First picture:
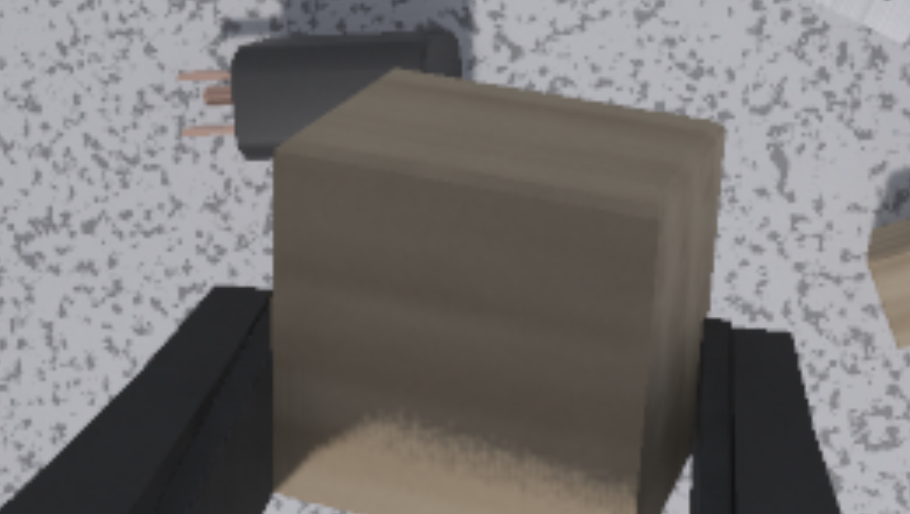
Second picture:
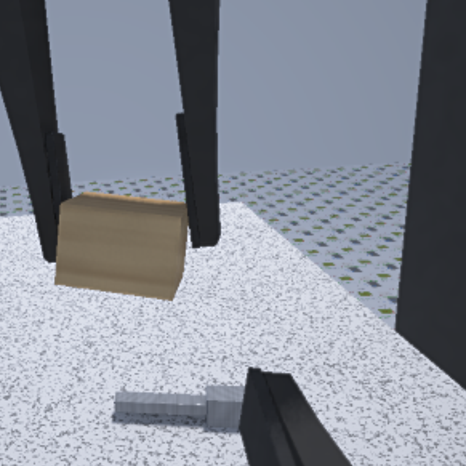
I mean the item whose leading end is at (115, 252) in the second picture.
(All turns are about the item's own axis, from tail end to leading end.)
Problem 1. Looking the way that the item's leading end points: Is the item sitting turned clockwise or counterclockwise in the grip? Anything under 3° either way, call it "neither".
Counterclockwise
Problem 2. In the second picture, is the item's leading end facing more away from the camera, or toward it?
Toward
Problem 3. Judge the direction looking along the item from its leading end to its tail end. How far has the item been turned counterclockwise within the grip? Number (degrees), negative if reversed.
-13
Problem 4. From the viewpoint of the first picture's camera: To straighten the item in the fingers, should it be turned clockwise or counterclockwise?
Counterclockwise
